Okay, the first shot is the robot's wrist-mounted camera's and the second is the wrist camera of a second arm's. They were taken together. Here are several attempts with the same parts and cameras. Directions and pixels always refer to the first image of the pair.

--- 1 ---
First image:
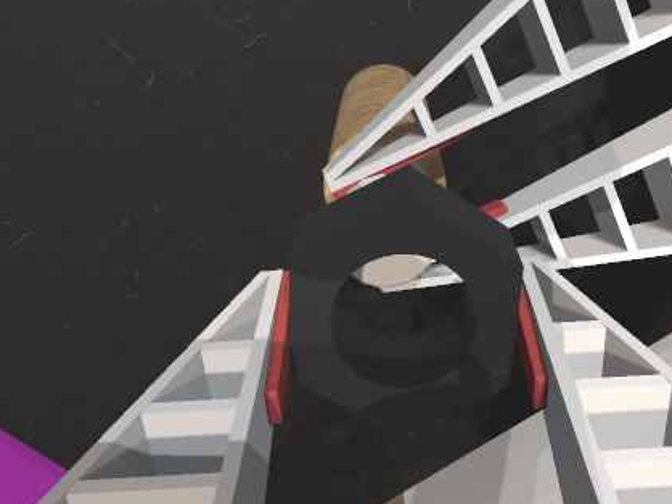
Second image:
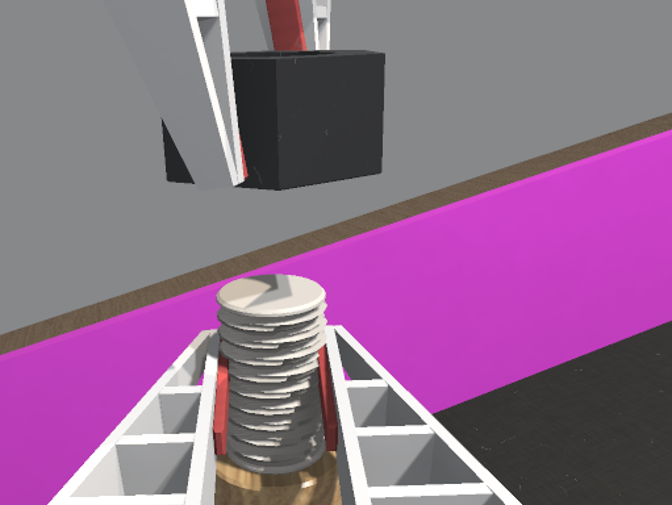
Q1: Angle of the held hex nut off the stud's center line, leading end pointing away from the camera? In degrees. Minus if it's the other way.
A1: 0

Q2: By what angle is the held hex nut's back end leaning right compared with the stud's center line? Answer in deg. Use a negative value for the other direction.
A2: 0

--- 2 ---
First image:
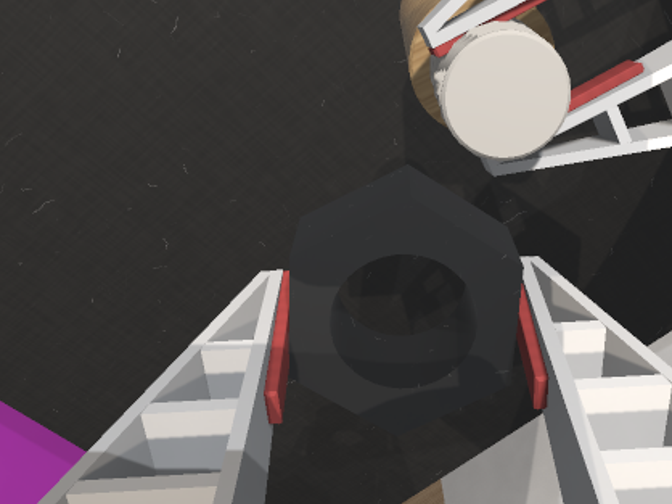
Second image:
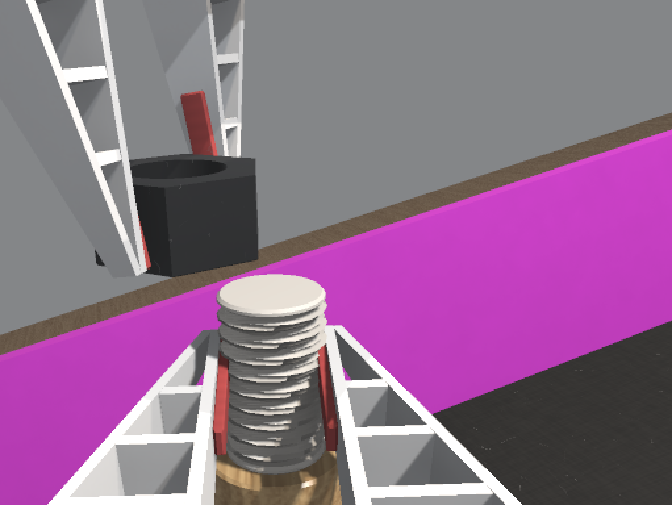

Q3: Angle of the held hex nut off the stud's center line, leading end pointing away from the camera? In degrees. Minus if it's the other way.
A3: 0

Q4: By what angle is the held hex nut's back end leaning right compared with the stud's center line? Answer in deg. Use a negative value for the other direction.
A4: 0

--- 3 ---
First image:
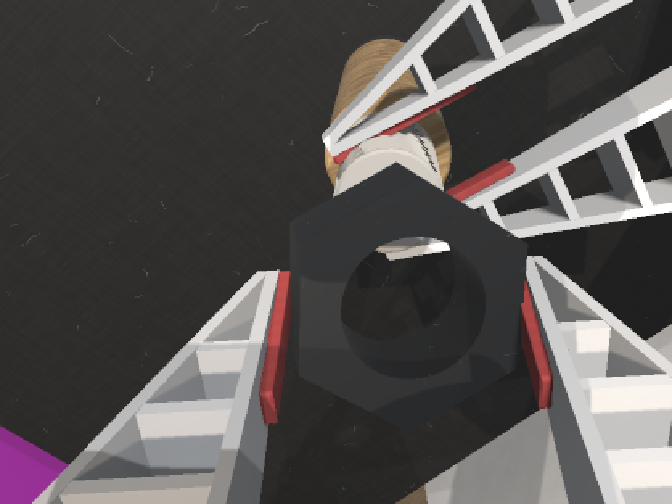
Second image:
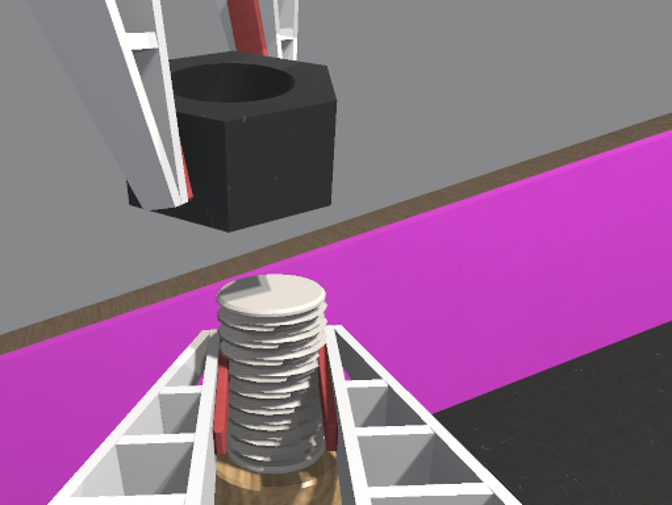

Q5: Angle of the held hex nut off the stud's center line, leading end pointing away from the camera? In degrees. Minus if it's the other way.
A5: 7

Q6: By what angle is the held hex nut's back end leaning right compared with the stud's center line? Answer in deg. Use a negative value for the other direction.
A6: 10

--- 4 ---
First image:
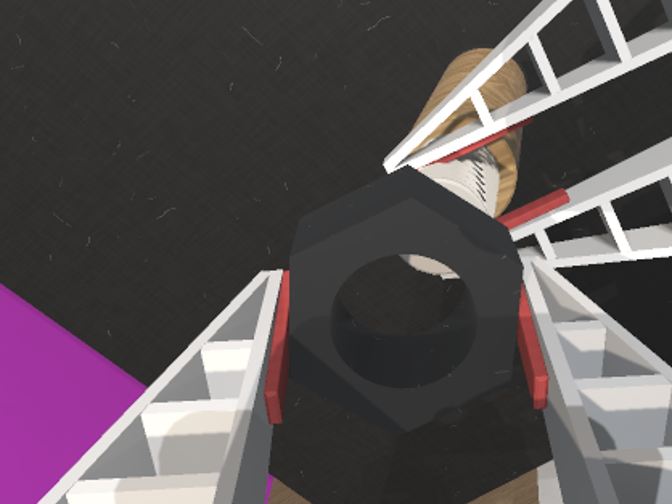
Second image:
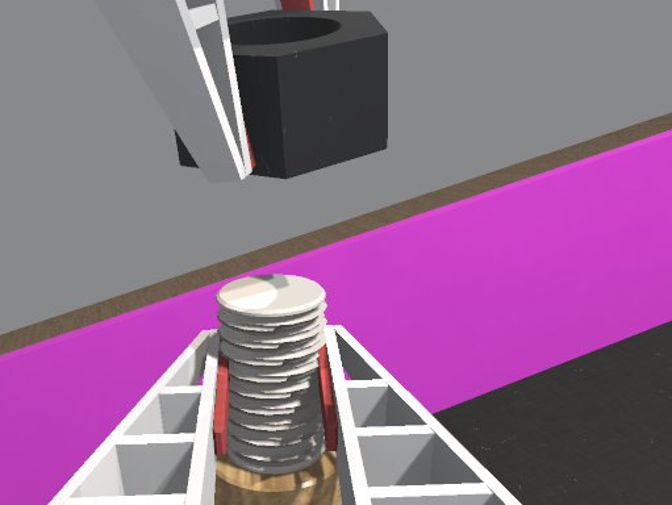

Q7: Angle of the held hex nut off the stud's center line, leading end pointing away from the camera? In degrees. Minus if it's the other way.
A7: 5

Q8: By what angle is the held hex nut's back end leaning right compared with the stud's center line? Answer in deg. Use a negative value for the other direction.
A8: 9

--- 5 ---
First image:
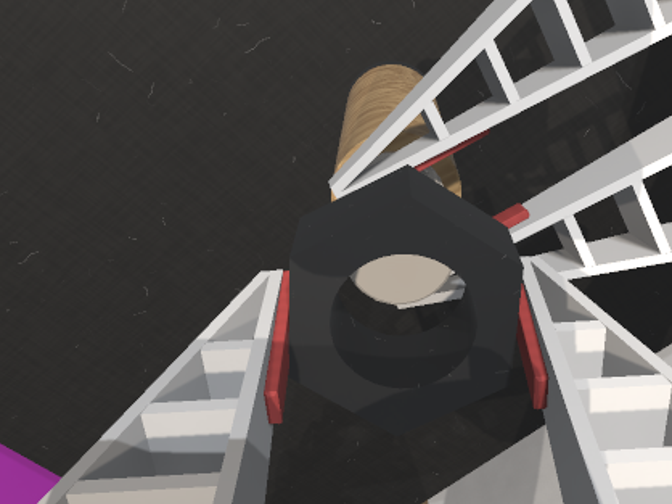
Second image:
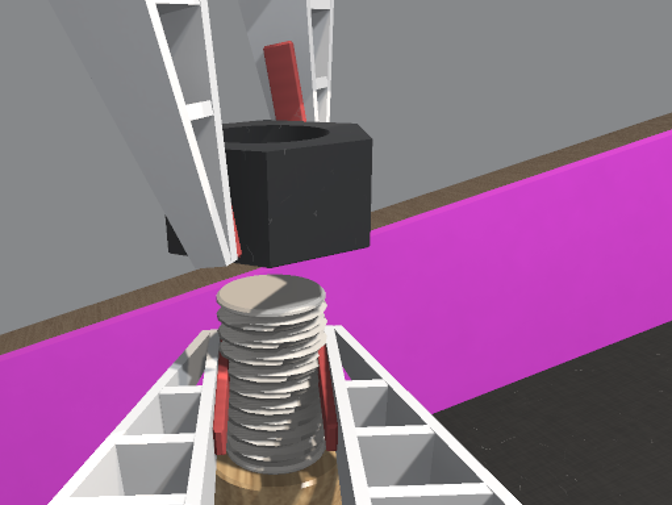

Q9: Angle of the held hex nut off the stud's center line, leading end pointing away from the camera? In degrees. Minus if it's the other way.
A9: 0

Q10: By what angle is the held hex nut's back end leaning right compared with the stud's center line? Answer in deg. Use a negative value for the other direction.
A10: 0
